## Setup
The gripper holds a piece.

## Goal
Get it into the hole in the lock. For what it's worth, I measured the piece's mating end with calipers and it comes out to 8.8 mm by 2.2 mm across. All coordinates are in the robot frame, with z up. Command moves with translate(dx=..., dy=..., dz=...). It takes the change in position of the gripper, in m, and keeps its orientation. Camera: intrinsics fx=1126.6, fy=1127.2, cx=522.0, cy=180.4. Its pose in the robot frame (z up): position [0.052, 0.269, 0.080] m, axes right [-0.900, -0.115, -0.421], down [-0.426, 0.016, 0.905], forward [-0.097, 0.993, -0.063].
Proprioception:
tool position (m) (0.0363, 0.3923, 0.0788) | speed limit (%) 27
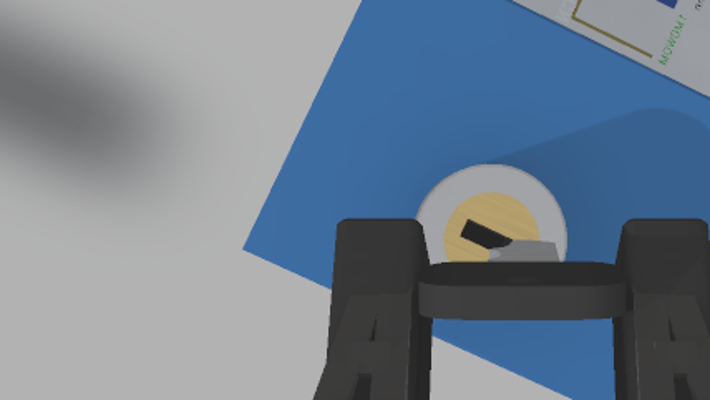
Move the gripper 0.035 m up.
translate(dx=0.0000, dy=0.0000, dz=0.0350)

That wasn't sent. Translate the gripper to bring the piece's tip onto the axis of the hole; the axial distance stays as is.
translate(dx=0.0027, dy=0.0000, dz=0.0008)
